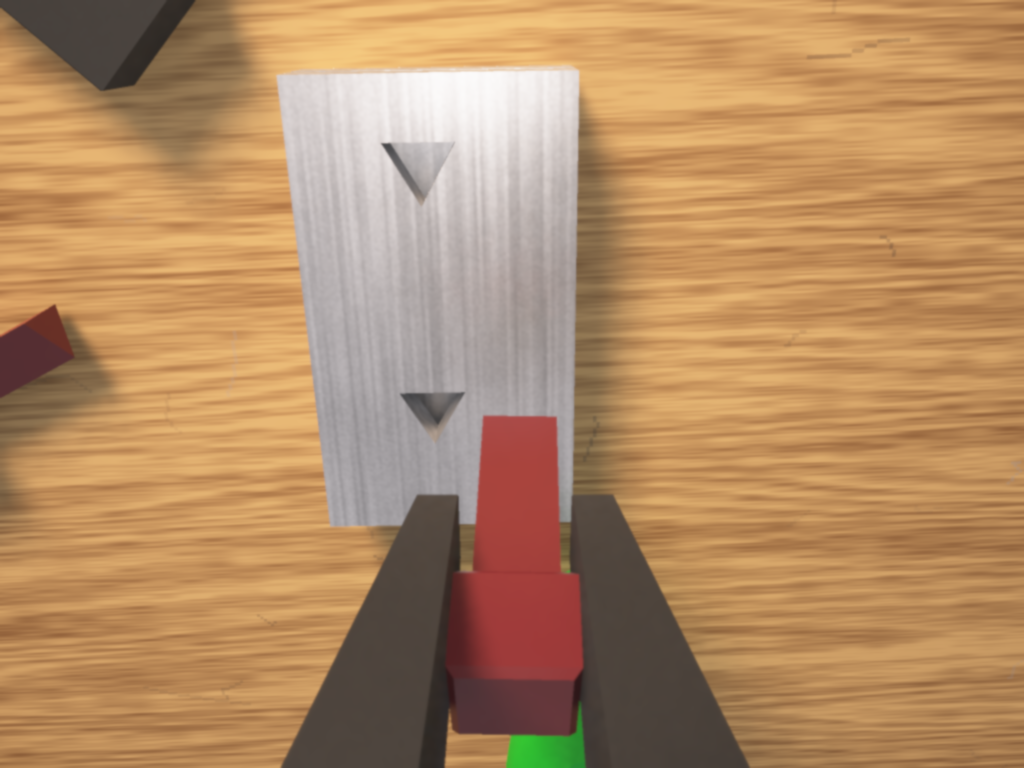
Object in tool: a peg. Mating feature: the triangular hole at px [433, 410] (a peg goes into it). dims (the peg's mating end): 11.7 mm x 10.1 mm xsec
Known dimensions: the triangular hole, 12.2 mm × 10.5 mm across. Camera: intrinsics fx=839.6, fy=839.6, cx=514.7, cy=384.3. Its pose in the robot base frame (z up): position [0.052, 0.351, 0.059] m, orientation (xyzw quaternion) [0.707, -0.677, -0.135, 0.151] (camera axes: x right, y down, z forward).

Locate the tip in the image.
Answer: (519, 431)
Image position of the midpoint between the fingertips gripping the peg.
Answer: (515, 527)
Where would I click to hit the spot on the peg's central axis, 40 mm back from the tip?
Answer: (515, 658)
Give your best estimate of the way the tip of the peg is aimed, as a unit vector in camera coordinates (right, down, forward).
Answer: [0.02, -0.67, 0.74]
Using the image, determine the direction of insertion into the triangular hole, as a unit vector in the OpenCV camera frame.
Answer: [-0.01, -0.40, 0.92]
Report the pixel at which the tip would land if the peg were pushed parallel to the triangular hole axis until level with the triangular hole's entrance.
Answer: (517, 379)
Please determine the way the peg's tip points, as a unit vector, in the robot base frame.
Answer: [0.32, -0.02, -0.95]
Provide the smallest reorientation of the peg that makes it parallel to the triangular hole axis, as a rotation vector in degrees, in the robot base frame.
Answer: [1, 19, 0]
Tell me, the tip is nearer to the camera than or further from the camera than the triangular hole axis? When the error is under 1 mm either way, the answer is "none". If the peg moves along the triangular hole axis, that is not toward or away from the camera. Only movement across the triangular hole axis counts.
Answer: Nearer
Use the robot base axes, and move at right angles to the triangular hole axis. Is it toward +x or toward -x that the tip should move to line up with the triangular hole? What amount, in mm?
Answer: -x, 7 mm
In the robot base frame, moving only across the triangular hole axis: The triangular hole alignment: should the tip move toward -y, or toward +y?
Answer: +y
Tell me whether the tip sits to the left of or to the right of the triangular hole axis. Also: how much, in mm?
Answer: Right, 15 mm
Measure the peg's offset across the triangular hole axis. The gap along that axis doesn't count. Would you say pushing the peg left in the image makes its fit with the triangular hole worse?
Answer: No
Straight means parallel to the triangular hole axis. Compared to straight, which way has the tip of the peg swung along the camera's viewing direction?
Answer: Toward the camera
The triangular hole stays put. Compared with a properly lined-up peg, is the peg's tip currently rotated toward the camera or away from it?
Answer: The tip is rotated 19° toward the camera.
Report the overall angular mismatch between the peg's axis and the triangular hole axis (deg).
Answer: 19°
